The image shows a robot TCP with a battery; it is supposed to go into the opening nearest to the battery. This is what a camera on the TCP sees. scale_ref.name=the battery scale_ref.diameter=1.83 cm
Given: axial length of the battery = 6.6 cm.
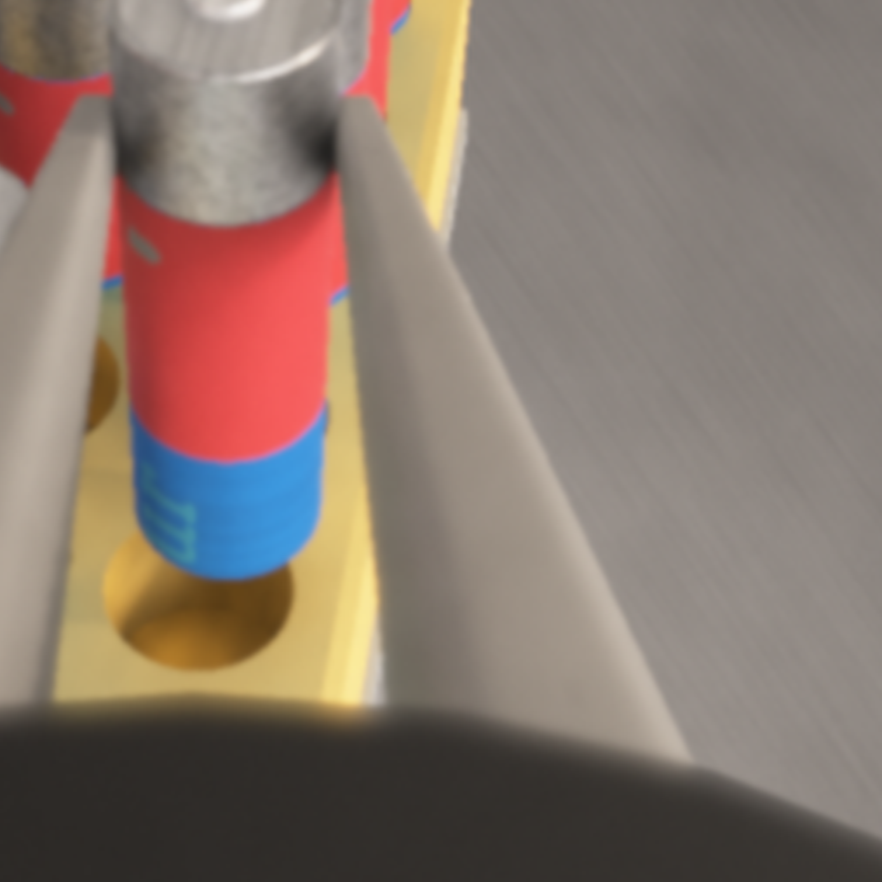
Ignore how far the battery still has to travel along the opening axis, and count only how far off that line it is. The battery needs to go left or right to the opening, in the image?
Left
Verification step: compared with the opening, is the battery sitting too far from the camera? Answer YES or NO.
YES
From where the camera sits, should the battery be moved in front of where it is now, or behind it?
in front
